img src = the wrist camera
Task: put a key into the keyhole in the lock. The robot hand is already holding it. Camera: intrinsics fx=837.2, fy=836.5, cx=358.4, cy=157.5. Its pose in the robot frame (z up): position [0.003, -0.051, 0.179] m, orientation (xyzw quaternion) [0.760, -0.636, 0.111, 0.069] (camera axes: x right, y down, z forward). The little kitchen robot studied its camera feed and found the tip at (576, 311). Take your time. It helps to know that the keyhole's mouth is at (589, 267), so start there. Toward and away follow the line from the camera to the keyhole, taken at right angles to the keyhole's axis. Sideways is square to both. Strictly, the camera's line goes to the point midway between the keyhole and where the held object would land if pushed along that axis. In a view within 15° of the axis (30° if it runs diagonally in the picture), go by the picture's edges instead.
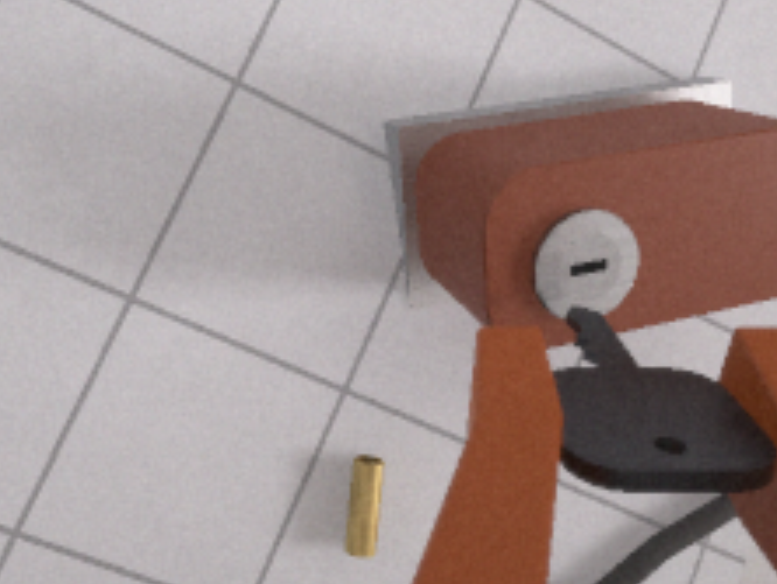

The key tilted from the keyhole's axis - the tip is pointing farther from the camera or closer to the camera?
farther

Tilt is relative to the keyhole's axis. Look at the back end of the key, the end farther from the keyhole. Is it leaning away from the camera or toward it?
Toward it

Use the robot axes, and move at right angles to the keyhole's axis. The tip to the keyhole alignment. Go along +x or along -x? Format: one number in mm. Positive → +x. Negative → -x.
7

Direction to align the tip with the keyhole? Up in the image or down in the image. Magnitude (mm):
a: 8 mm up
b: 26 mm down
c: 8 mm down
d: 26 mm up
a

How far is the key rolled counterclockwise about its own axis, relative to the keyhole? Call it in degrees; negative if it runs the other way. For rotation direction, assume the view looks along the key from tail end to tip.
-5

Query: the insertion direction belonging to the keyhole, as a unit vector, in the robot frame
[0.23, 0.08, -0.97]

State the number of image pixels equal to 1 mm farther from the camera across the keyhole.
4.5

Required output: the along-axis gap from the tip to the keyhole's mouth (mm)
3

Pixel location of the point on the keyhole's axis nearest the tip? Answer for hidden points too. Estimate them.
(599, 274)

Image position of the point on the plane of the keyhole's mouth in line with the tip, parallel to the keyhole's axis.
(566, 304)

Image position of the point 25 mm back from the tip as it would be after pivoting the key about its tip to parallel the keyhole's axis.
(663, 374)
